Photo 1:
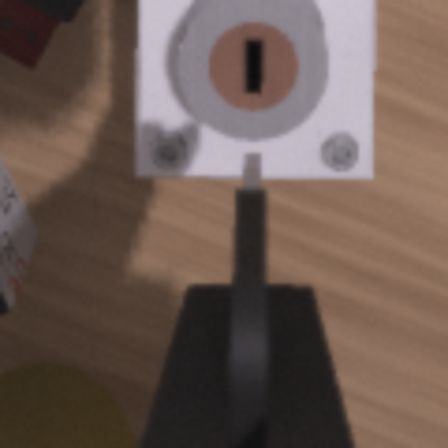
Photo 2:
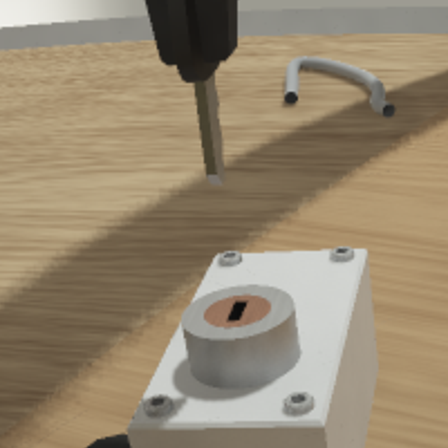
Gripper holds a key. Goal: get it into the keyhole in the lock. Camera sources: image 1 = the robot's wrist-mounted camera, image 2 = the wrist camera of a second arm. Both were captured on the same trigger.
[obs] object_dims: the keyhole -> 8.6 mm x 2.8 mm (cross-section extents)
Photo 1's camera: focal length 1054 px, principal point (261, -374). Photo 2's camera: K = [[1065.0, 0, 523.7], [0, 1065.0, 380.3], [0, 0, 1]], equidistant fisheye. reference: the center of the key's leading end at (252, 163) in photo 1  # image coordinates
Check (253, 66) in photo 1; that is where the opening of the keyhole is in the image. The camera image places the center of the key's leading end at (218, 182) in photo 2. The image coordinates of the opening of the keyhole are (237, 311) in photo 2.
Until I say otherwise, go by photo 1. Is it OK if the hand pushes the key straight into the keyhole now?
Yes. It's lined up and straight, so slide it straight in.
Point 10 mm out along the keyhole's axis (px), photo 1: (252, 96)
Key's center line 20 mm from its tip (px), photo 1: (250, 260)
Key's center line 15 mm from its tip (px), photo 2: (208, 107)
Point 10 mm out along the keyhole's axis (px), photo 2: (230, 266)
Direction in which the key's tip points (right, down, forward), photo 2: [0.01, 0.85, 0.53]
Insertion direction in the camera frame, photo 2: [0.01, 0.85, 0.53]
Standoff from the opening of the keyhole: 27.8 mm
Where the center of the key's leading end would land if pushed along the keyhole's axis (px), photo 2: (237, 311)
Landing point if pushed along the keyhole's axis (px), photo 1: (253, 67)

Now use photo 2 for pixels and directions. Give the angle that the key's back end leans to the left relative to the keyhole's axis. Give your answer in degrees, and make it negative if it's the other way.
0.0
